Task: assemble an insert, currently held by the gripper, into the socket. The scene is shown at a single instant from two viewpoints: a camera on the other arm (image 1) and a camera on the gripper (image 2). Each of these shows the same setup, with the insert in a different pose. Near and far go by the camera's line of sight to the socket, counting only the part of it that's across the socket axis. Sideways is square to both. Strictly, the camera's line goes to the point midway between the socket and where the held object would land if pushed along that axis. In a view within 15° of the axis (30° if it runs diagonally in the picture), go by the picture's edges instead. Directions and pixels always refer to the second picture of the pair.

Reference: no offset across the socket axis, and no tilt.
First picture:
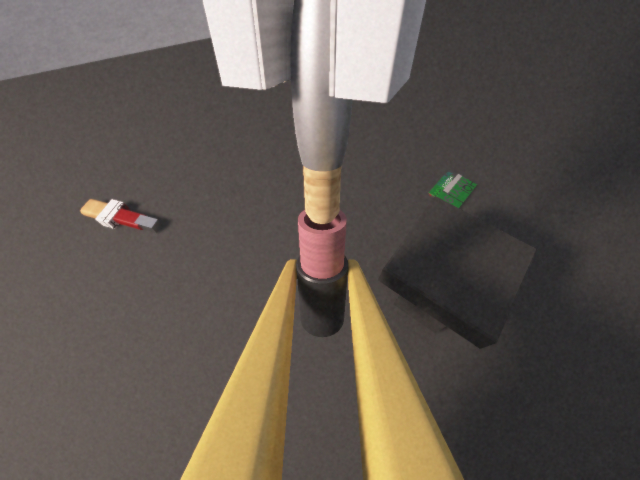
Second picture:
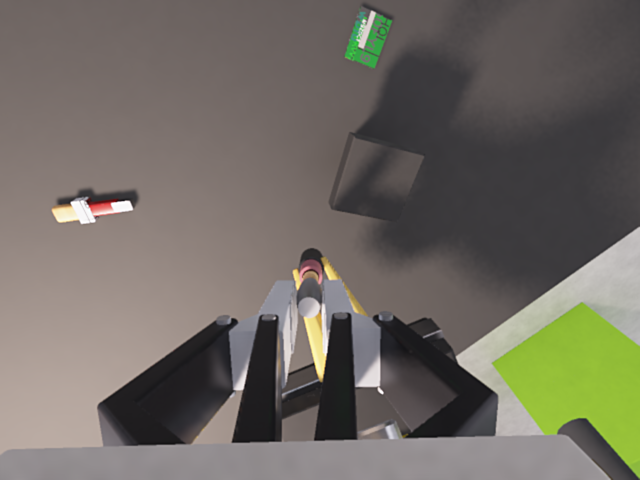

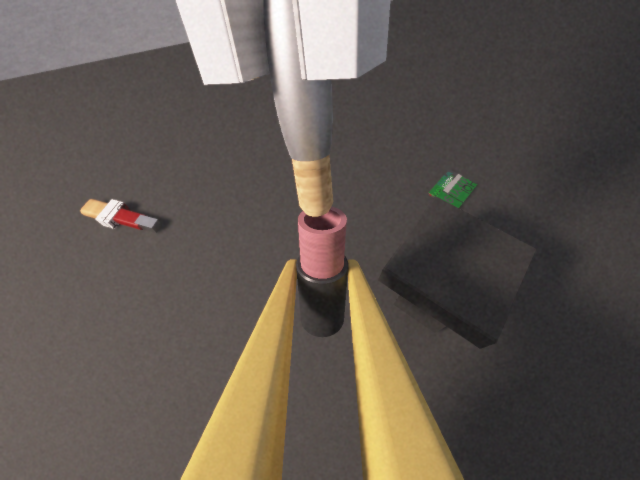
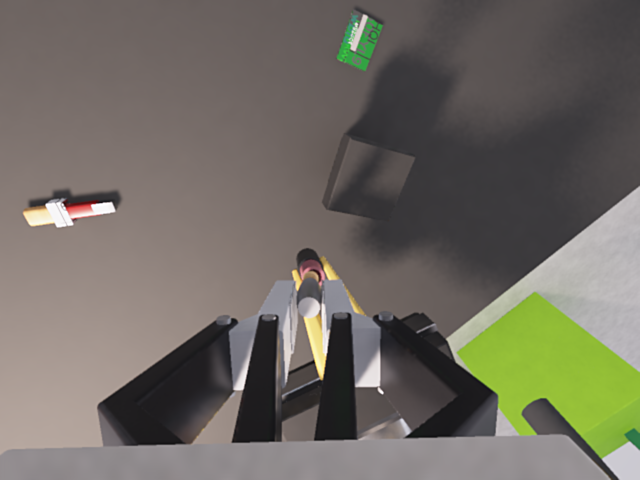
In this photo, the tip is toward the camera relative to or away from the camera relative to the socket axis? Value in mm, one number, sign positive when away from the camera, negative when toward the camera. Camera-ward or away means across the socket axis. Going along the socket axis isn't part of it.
-1.1
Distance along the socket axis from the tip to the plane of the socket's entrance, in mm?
2.3 mm

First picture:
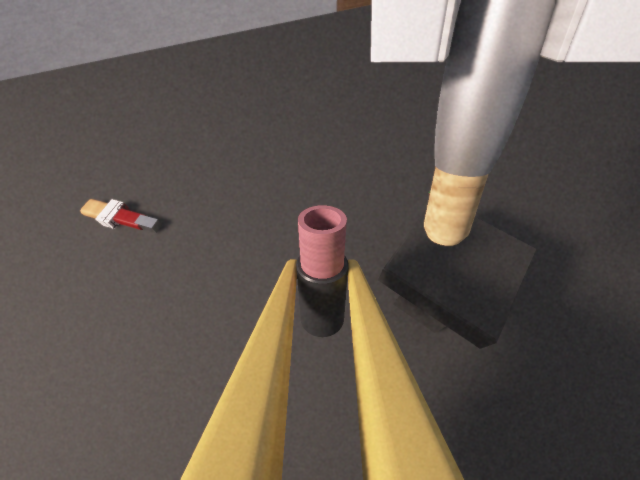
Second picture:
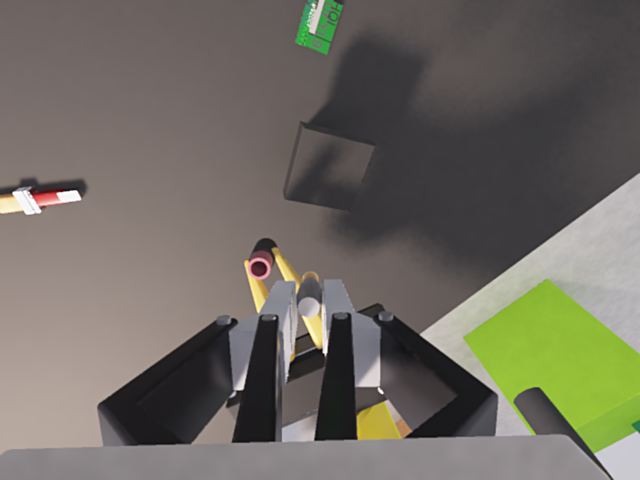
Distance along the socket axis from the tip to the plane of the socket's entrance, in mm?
6.9 mm

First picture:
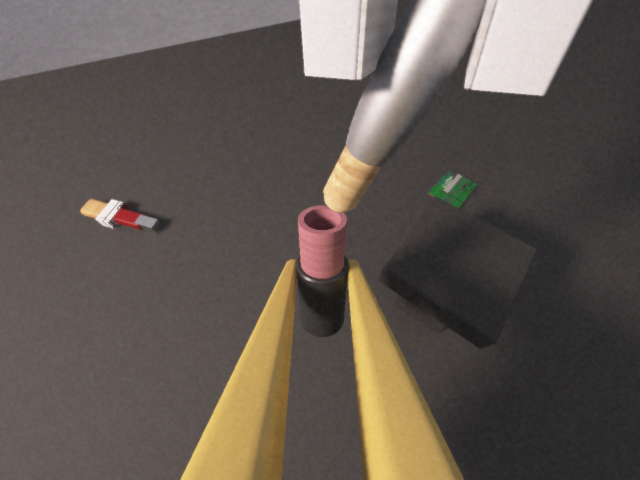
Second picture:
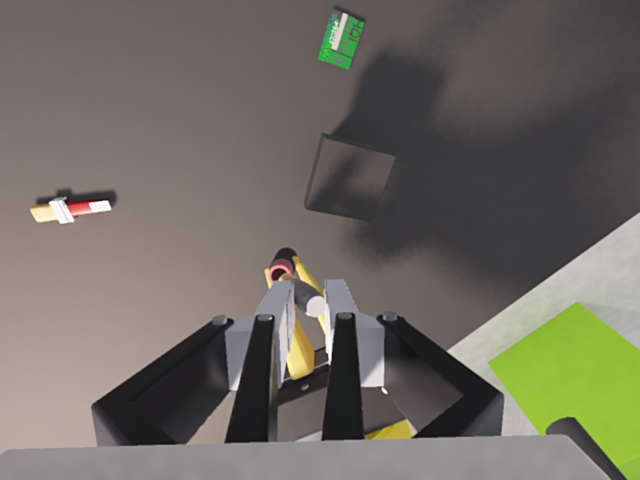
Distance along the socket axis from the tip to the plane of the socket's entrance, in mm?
6.6 mm

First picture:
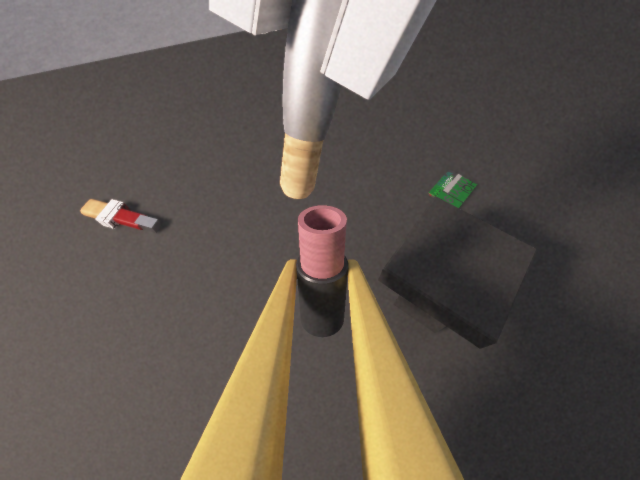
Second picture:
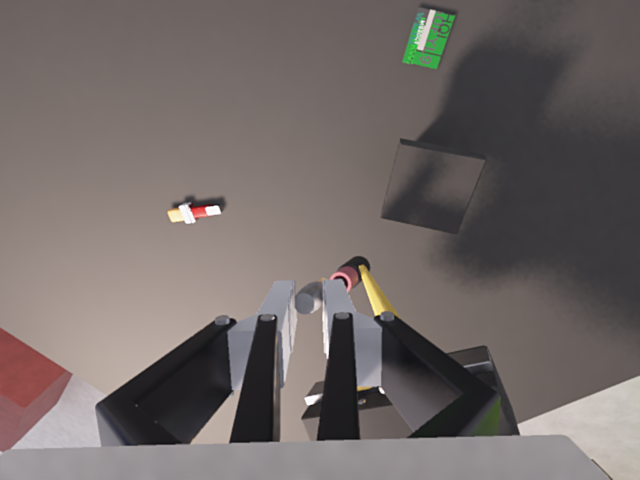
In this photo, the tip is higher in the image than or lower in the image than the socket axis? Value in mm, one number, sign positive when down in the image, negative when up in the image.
0.0
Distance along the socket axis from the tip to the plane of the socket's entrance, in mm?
6.8 mm
